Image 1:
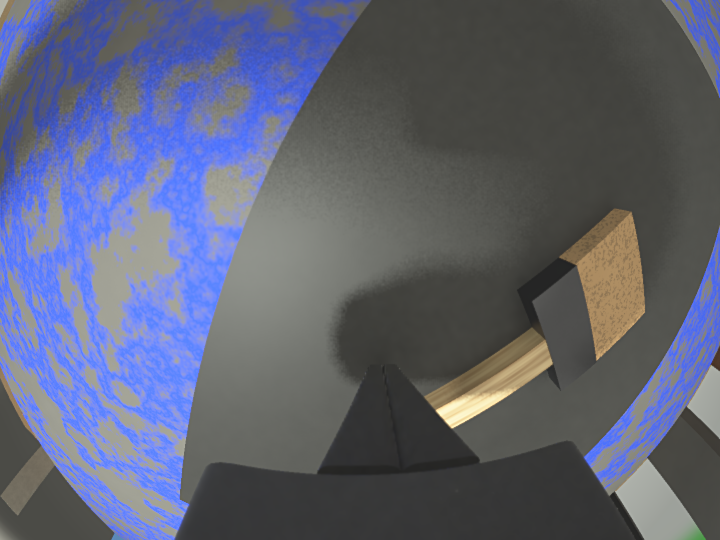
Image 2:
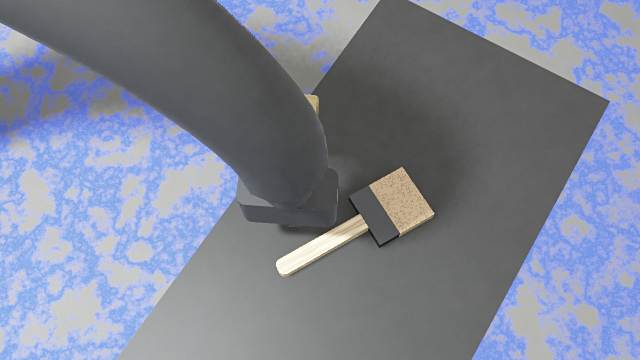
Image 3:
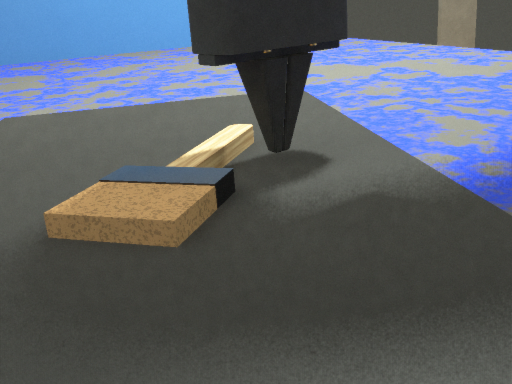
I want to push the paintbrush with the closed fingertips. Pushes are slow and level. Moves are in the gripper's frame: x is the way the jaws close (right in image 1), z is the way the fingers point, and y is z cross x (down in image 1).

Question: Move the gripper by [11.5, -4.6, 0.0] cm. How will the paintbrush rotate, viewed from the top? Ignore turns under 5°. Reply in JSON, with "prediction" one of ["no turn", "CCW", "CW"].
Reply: {"prediction": "CW"}

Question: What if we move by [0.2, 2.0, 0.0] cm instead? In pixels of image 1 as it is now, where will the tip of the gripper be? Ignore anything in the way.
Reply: [385, 404]
